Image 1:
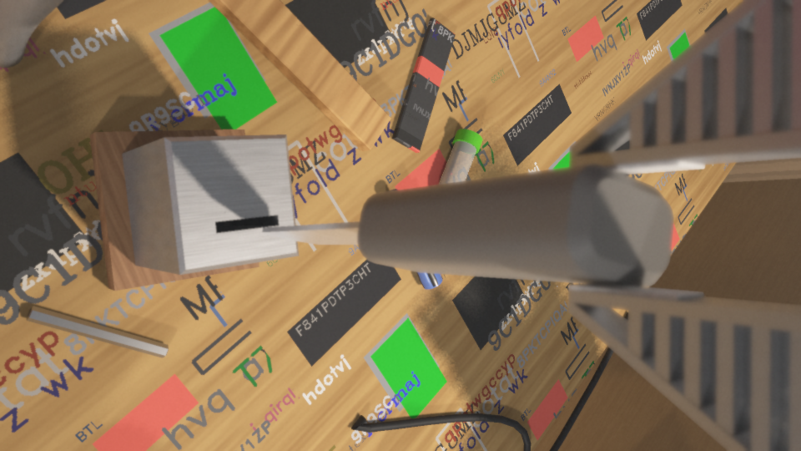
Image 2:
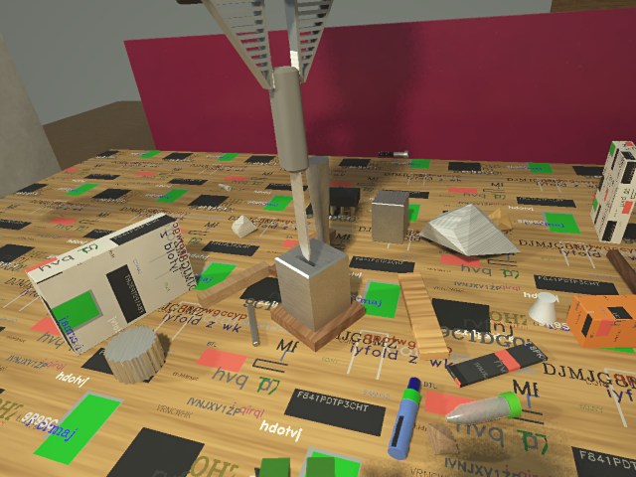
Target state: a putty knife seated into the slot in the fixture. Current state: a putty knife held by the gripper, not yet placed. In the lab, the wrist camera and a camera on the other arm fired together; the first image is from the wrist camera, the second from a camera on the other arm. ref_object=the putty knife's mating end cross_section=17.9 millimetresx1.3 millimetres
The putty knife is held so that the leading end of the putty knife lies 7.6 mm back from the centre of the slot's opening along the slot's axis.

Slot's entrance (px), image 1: (248, 223)
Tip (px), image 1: (280, 236)
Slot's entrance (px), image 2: (305, 260)
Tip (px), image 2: (306, 257)
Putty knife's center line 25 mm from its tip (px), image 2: (301, 224)
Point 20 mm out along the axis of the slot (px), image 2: (303, 236)
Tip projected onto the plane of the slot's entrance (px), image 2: (307, 266)
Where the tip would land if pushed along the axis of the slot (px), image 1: (269, 236)
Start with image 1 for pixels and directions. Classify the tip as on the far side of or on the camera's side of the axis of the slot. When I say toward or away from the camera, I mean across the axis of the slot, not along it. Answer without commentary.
Far side
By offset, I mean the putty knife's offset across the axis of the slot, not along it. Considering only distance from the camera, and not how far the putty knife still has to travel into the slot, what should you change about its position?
Move it closer to the camera
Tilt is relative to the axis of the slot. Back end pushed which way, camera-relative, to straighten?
Away from the camera.
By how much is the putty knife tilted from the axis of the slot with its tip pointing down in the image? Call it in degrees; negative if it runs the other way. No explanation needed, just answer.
+1
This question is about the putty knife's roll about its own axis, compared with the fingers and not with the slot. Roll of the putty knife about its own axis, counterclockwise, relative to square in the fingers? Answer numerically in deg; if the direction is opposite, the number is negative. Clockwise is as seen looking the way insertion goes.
-11
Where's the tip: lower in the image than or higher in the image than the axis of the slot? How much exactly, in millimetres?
4 mm lower
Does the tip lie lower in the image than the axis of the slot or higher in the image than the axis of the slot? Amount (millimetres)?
4 mm lower
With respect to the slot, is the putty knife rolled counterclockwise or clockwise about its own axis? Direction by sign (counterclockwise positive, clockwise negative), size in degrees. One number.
-19
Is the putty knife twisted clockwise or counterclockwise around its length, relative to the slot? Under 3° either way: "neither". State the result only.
Clockwise
